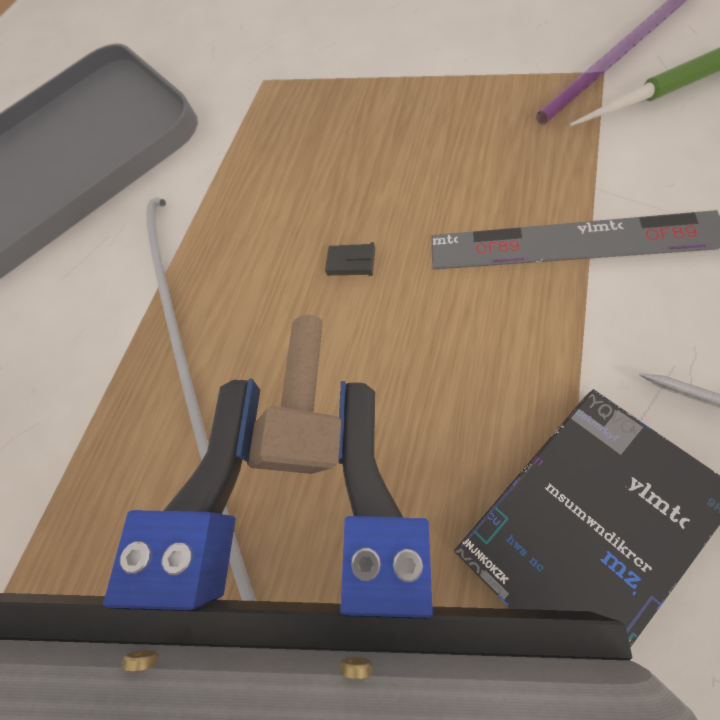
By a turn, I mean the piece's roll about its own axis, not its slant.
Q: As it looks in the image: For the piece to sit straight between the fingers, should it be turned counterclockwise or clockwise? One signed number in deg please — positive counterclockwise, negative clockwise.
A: 25

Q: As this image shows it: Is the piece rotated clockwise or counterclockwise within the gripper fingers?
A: Clockwise

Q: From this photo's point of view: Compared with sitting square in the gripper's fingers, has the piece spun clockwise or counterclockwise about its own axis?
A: Clockwise
